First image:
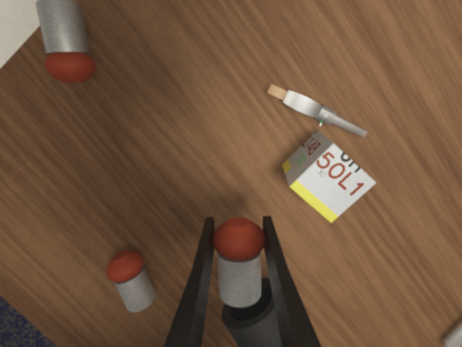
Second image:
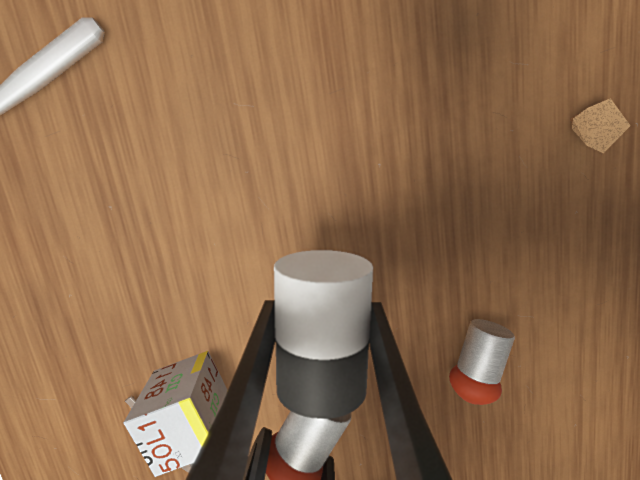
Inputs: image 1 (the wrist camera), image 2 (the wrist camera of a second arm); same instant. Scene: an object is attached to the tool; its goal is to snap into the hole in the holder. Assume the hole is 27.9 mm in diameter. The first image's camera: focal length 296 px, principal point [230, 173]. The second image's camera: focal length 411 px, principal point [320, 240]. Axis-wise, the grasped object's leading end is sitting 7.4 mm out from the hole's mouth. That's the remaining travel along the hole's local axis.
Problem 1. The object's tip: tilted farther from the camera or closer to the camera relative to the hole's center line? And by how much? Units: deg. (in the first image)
farther, 9°

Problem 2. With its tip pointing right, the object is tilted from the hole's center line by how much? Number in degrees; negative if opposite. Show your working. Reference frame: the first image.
Tip at [240, 293]
30 mm back along its center line: [239, 249]
If it were straight, that would be at [216, 254]
The difference has a component of 21.5 px right
At about 1.7 px/mm, that's 21.5 / 1.7 = 12.6 mm
Its tail end leans asin(12.6 / 30) = 25° that way, so its tip points left
=> -25
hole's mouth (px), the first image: [250, 301]
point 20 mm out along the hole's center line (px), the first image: [235, 275]
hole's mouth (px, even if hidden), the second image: [321, 388]
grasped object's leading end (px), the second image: [328, 401]
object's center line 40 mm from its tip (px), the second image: [290, 464]
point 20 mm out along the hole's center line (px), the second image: [320, 424]
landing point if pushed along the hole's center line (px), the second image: [328, 387]
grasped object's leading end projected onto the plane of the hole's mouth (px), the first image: [245, 303]

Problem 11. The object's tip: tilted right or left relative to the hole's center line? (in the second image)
right

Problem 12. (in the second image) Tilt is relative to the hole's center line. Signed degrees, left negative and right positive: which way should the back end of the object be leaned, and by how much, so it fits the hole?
+26°
